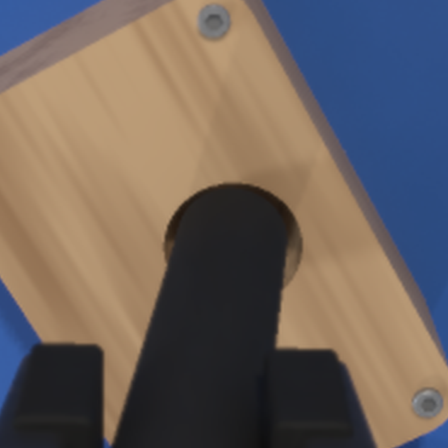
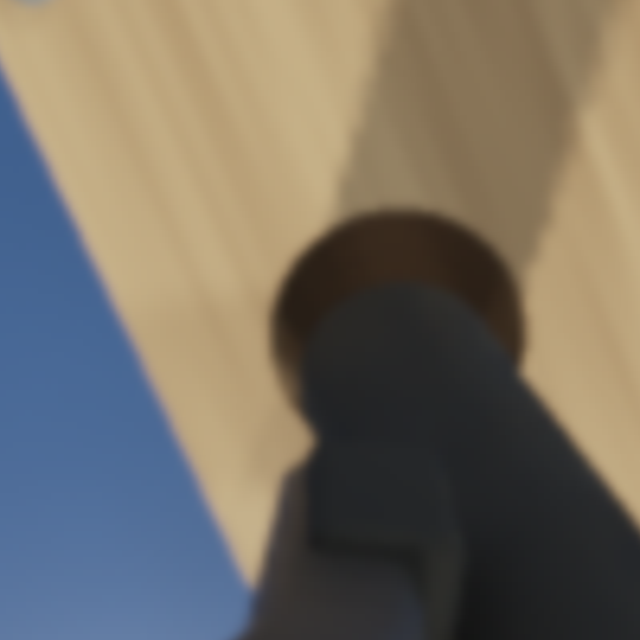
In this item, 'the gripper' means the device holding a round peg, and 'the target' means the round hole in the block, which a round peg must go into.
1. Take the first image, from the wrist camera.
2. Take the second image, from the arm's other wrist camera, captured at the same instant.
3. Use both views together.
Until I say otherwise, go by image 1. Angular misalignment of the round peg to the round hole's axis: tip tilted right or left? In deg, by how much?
right, 6°
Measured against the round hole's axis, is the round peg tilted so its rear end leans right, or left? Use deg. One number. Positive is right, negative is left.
-6
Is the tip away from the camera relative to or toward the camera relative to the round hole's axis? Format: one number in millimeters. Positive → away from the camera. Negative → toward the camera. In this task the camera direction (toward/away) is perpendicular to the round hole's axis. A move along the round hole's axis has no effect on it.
-3
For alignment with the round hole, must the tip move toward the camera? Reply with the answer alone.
no
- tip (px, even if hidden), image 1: (233, 234)
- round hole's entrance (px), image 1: (233, 247)
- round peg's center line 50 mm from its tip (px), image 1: (199, 397)
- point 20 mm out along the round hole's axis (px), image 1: (236, 304)
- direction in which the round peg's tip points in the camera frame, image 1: [0.13, -0.33, 0.94]
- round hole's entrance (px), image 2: (398, 335)
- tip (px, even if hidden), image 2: (395, 375)
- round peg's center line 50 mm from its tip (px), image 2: (518, 583)
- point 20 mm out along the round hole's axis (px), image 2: (412, 398)
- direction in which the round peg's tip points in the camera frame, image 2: [-0.14, -0.28, 0.95]
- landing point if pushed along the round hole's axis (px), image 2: (394, 370)
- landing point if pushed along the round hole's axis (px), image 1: (233, 230)
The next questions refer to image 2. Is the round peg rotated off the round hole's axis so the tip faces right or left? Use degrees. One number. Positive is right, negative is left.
-6
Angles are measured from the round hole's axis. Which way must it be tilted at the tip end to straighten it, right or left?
right
